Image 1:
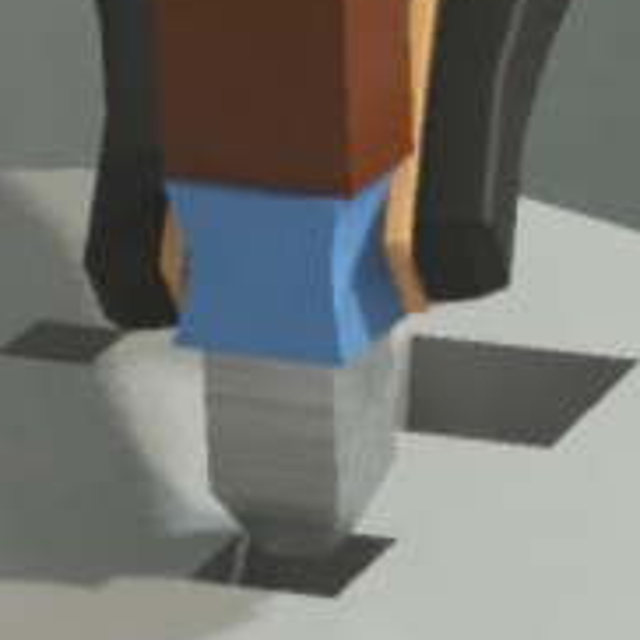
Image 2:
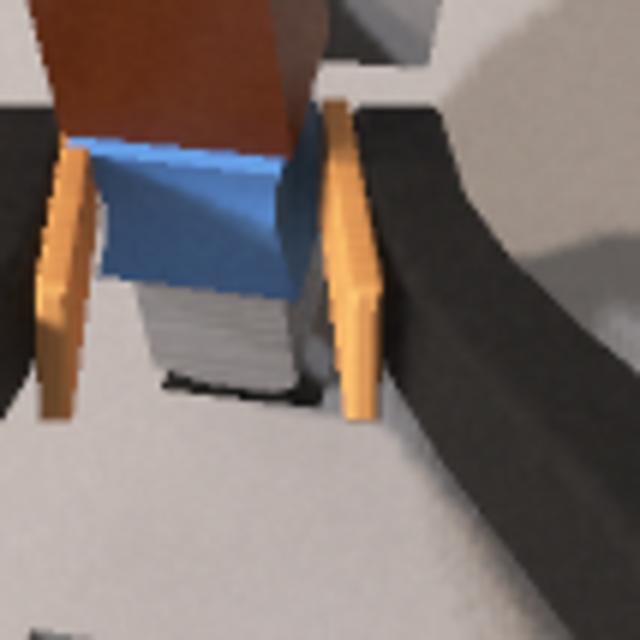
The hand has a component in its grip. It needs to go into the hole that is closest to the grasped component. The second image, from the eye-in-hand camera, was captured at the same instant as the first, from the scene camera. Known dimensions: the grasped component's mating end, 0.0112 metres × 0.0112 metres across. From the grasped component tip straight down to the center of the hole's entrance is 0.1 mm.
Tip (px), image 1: [306, 543]
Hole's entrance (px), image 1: [293, 559]
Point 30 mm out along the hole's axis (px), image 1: [277, 209]
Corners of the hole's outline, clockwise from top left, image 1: [185, 580], [252, 521], [398, 538], [335, 598]
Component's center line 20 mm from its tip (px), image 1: [296, 313]
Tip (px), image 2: [250, 362]
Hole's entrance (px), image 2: [257, 333]
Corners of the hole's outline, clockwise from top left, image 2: [197, 262], [350, 278], [320, 408], [161, 389]
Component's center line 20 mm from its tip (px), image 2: [220, 200]
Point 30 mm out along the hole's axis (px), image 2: [210, 77]
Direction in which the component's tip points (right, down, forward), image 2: [0.13, 0.68, 0.72]
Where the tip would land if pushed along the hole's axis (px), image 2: [250, 363]
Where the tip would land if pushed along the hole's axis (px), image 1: [306, 545]

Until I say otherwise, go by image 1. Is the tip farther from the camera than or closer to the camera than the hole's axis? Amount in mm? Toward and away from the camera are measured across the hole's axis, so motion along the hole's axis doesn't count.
3 mm farther

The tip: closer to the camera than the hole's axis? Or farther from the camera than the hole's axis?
Farther

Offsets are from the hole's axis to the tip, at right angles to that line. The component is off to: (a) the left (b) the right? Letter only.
b

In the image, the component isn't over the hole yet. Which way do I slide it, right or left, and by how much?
Left, 1 mm

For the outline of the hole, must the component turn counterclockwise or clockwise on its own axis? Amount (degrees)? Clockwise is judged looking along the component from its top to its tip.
1 degree counterclockwise

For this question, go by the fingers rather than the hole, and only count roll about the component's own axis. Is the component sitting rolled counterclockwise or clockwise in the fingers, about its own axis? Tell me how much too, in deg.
14 degrees clockwise
